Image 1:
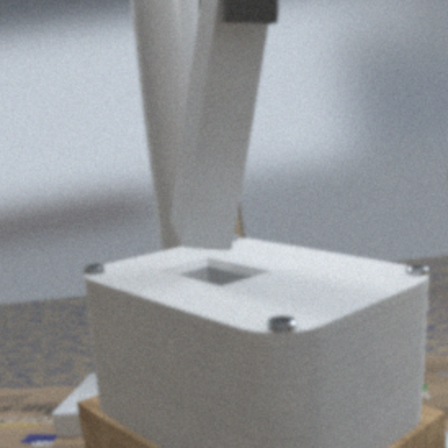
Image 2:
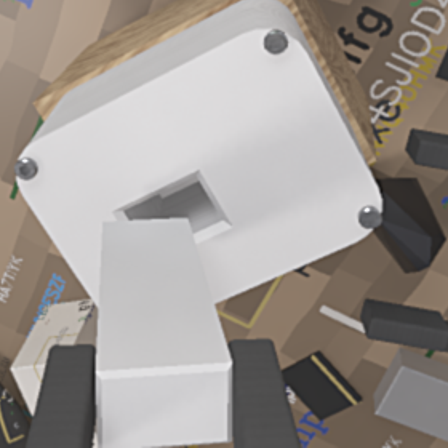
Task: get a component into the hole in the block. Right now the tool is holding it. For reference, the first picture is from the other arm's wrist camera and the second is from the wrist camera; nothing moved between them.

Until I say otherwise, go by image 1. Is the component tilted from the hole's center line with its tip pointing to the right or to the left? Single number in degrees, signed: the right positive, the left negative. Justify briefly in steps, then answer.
Tip at x=199, y=236
50 mm back along its center line: x=225, y=61
If it were straight, that would be at x=189, y=60
The difference has a component of 35.3 px to the right
At about 3.65 px/mm, that's 35.3 / 3.65 = 9.7 mm
Its back end leans asin(9.7 / 50) = 11° that way, so its tip points to the left
Final answer: -11

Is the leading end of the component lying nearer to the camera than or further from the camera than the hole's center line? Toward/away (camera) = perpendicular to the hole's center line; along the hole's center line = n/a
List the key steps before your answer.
Image 1: tip at x=199, y=236, hole at x=214, y=270
Image 2: tip at x=145, y=244, hole at x=172, y=219
Let g be the gap along the axis, d the offset away from image 1's camera, and s the offset to the right in image 1
s ≈ -3.6 mm
In image 1 it looks 10.1 mm out along the axis: 0.97 g + 0.25 d = 10.1
In image 2 it looks -5.6 mm across the axis (right is positive): -1.0 d + 0.03 s = -5.6
Solving: g = 9.0 mm, d = 5.5 mm
Final answer: Further

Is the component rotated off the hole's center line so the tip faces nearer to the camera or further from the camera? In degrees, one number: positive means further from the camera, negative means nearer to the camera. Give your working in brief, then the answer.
If it were straight, the component would be seen about 79° from end-on
It's seen about 71° from end-on
Its back end leans 79 - 71 = 8° nearer to the camera, so its tip points further from the camera
Final answer: 8

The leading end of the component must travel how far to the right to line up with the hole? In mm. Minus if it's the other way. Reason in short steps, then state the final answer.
Tip at x=199, y=236, hole at x=214, y=270
Gap along the axis ≈ 9.0 mm
Pushed straight in, it lands at x=201, y=266
Its miss has a component of 12.7 px to the left
Scale that way ≈ 3.49 px/mm
Offset = 12.7 / 3.49 = 3.6 mm
Final answer: 3.6

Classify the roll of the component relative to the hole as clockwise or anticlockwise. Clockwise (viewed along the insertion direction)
Clockwise

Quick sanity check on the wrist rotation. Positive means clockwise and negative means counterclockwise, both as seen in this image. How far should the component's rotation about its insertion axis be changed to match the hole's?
-29°
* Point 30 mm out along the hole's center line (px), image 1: x=208, y=164
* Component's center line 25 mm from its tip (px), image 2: x=150, y=286
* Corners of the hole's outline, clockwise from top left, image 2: x=121, y=214, x=196, y=178, x=223, y=224, x=149, y=258
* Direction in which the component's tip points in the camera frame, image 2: [-0.11, -0.12, 0.99]
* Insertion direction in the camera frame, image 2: [0.06, -0.29, 0.96]
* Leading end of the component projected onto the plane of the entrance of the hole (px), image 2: x=149, y=226

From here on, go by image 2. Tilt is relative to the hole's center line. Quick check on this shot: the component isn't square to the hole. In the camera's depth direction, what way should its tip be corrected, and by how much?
Toward the camera, 11°

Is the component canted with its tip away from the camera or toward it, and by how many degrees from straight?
Tip away from the camera, 11°
